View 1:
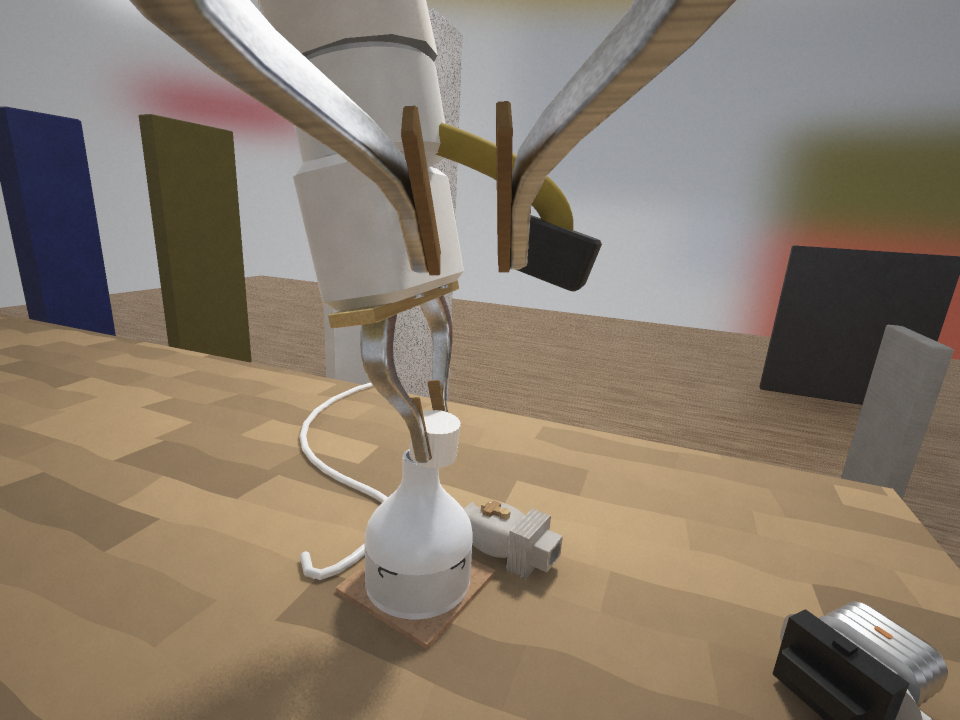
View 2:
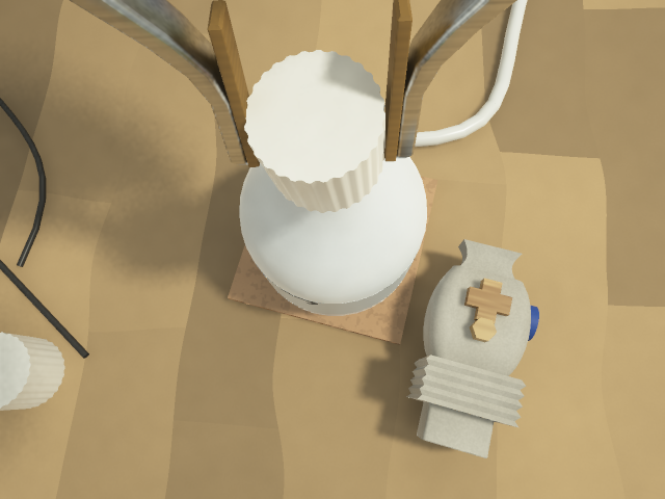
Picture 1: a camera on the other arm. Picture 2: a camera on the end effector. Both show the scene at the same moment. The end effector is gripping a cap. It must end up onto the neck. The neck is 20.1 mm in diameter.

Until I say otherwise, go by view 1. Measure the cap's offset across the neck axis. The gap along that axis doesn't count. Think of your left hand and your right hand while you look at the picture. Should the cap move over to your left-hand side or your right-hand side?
It should move over to the left-hand side.

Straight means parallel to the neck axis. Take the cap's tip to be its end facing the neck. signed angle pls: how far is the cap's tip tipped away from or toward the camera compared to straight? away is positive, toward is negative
+5°

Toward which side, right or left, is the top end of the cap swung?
right

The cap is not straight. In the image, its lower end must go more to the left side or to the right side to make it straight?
right

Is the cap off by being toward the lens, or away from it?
Toward the lens, 3 mm.

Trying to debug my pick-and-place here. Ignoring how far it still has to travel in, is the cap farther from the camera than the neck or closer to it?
Closer
